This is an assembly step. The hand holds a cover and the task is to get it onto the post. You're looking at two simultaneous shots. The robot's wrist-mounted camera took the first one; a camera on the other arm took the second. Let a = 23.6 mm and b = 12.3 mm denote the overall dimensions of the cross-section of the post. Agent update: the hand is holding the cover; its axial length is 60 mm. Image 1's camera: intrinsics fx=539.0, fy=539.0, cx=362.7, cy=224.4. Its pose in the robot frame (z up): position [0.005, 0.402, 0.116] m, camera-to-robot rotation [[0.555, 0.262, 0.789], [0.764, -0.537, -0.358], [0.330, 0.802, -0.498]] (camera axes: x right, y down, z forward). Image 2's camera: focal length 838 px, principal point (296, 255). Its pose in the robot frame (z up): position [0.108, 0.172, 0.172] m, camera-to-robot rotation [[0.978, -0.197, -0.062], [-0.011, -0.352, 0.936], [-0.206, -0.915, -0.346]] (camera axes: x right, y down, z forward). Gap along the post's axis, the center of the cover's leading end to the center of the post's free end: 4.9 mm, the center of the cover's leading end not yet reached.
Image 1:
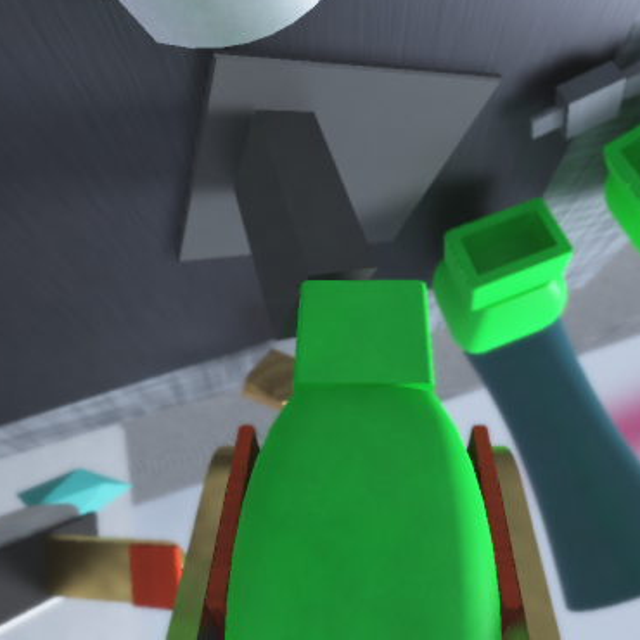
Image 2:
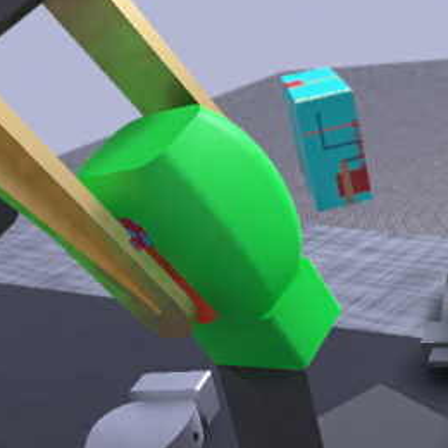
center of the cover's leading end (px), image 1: (363, 326)
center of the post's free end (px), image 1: (323, 306)
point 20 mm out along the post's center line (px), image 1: (360, 416)
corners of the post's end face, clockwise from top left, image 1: (309, 275), (377, 267), (334, 330), (275, 341)
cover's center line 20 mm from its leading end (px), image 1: (363, 441)
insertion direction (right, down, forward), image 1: [-0.33, -0.80, 0.50]
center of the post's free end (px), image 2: (258, 365)
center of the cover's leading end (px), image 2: (276, 337)
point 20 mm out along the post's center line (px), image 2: (240, 291)
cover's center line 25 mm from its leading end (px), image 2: (224, 263)
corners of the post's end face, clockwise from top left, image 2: (215, 361), (256, 341), (305, 369), (262, 391)
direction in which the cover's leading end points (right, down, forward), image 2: [0.47, 0.73, 0.49]
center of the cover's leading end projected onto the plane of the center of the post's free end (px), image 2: (281, 354)
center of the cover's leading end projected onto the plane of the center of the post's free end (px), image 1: (354, 302)
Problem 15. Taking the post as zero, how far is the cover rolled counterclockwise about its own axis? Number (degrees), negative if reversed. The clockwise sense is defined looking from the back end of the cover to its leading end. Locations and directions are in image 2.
20
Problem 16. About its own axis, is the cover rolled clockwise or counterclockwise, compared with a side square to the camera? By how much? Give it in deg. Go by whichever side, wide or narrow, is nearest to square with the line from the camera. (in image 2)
36° counterclockwise
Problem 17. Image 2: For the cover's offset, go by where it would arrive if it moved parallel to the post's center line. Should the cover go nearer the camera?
Yes
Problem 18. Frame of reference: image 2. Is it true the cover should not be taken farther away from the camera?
Yes
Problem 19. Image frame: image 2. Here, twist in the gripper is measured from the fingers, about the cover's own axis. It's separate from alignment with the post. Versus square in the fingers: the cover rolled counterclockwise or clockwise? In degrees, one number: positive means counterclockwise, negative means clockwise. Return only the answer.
0
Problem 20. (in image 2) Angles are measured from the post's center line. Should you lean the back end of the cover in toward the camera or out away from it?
away
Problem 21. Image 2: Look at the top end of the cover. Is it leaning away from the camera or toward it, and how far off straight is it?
Toward the camera, 9 degrees
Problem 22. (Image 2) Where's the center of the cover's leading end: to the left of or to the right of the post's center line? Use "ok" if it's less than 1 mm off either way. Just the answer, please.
right
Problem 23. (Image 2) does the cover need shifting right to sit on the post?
no
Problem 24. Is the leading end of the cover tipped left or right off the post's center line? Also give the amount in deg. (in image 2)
18° right
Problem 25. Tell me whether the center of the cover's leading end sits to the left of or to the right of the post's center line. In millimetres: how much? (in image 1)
5.5 mm right
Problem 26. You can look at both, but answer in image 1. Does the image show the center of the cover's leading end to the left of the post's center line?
no
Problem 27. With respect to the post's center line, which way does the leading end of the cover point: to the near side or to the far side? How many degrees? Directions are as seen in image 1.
9° to the far side
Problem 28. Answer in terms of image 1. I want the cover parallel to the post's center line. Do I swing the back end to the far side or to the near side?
far side
